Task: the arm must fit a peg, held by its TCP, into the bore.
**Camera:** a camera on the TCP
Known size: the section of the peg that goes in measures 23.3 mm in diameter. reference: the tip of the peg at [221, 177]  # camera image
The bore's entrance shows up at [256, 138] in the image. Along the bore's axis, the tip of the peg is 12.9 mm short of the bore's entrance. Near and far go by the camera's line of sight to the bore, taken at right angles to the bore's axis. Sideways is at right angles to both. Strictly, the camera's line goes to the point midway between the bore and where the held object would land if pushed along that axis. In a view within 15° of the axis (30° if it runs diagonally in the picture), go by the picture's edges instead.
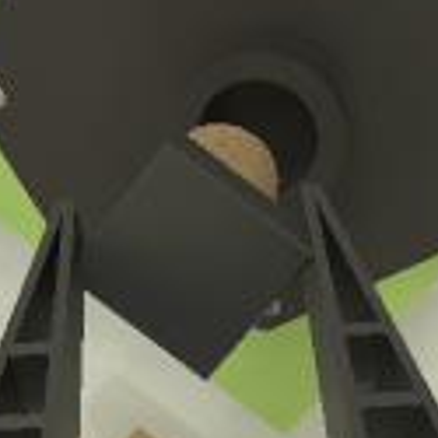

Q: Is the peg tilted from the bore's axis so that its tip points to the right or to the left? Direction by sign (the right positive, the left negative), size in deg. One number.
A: -1
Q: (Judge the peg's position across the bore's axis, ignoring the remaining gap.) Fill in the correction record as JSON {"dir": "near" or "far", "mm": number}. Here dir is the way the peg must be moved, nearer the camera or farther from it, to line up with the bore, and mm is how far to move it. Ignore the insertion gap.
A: {"dir": "near", "mm": 6.5}
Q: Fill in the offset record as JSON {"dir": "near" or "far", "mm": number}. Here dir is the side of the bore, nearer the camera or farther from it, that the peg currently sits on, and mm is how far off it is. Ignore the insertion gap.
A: {"dir": "far", "mm": 6.5}
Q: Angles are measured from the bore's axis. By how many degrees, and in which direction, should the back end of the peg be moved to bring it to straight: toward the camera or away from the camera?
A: 3°, away from the camera
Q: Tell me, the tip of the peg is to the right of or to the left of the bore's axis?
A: left
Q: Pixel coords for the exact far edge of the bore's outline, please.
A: [234, 190]
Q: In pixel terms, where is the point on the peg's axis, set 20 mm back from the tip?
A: [209, 209]
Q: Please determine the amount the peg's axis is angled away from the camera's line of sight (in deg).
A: 18
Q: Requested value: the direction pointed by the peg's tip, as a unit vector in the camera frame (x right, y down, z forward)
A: [0.15, -0.23, 0.96]
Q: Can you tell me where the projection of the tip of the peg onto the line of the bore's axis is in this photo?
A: [249, 156]
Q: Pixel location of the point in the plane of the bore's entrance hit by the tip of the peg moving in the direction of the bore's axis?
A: [230, 158]
